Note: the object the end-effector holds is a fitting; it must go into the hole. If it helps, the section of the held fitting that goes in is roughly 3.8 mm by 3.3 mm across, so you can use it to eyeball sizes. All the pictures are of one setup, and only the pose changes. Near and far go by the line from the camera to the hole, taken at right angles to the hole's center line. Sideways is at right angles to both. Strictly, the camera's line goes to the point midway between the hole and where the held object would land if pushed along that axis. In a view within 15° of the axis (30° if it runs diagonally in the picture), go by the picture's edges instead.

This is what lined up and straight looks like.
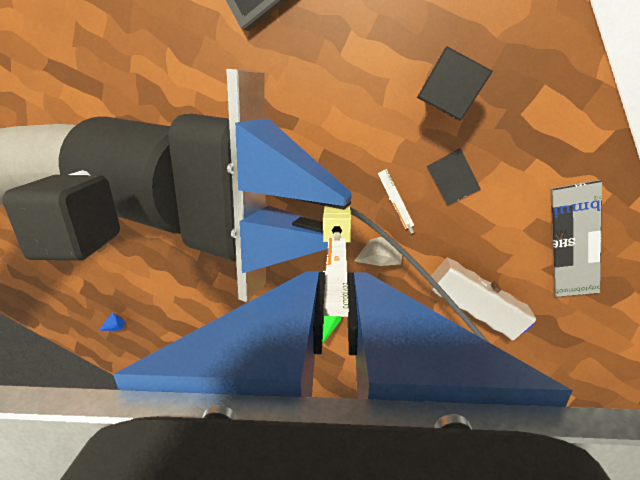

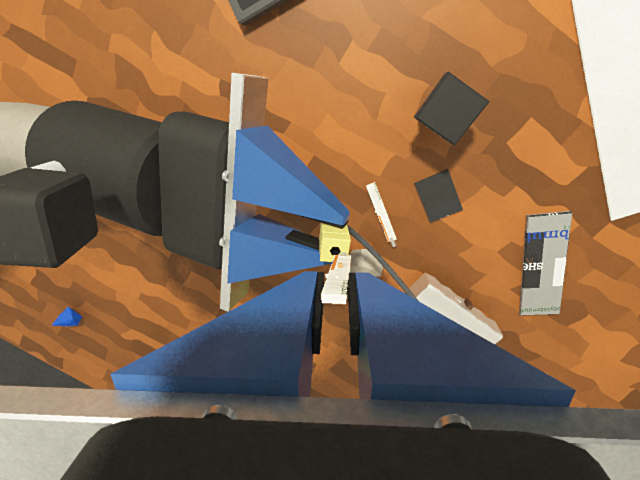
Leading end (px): [343, 255]
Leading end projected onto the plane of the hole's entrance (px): [343, 254]
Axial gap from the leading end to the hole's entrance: 1.4 mm

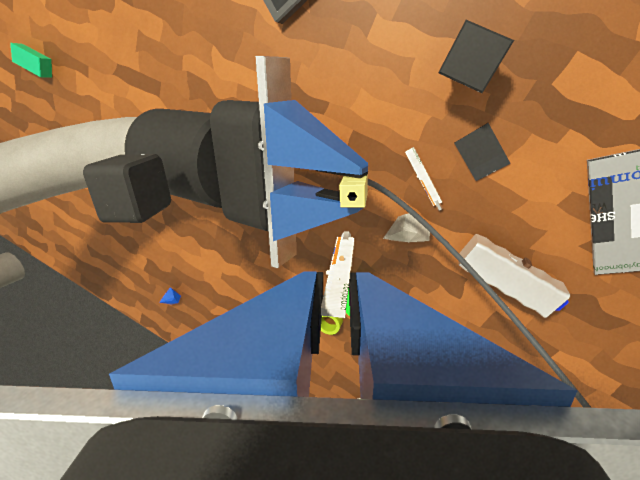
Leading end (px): [346, 234]
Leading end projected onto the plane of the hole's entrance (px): [352, 212]
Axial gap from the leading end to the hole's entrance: 26.6 mm

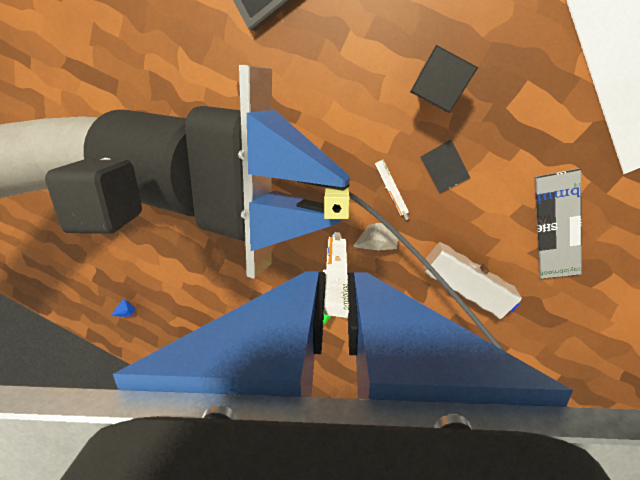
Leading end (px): [336, 235]
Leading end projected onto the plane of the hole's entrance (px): [337, 214]
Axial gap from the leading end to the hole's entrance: 26.7 mm

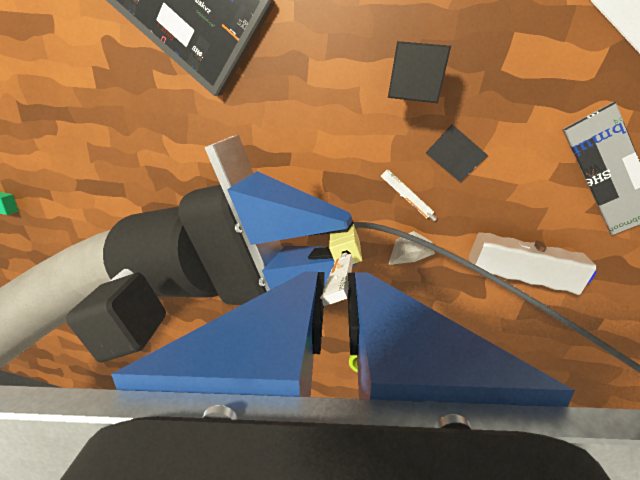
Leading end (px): [345, 256]
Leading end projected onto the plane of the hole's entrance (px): [345, 248]
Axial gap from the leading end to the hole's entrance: 7.6 mm

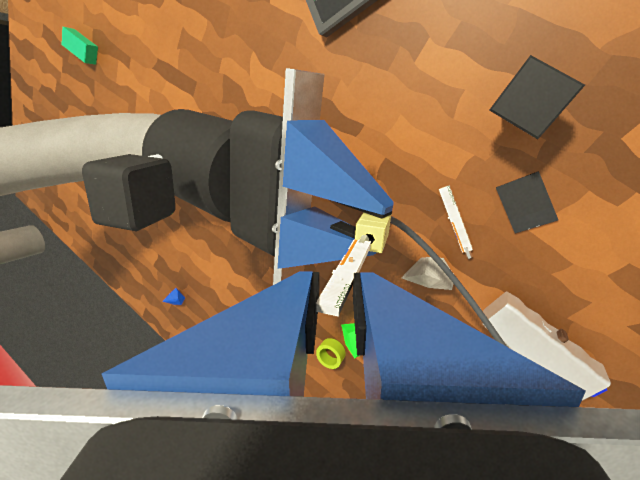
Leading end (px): [364, 238]
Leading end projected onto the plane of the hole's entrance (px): [365, 237]
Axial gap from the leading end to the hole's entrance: 0.9 mm

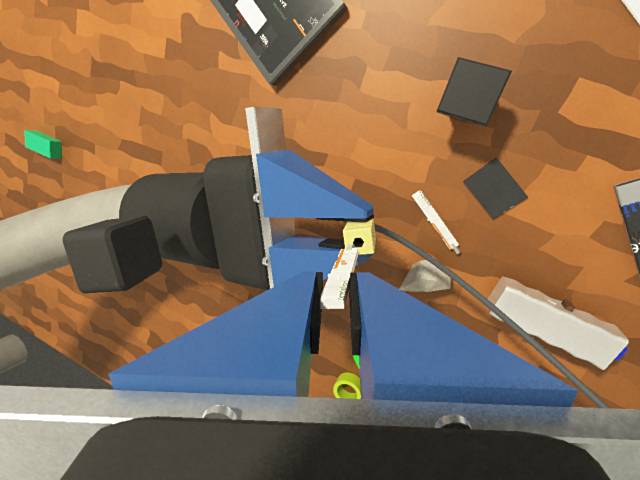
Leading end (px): [351, 247]
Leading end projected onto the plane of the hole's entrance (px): [351, 246]
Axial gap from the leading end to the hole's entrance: 1.3 mm

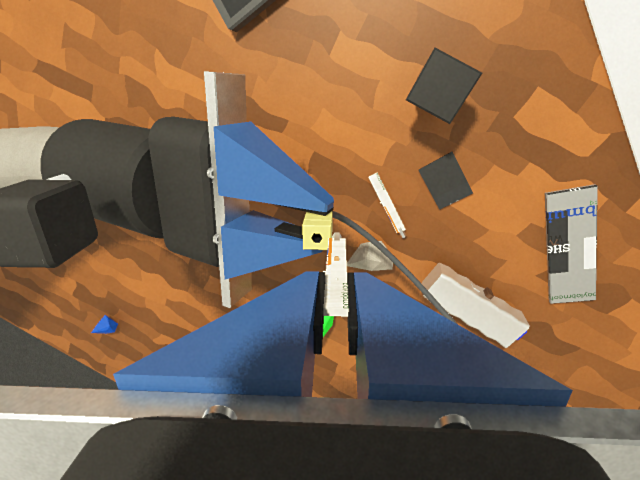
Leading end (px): [336, 236]
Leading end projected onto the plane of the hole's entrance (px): [336, 235]
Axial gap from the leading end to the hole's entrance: 0.2 mm
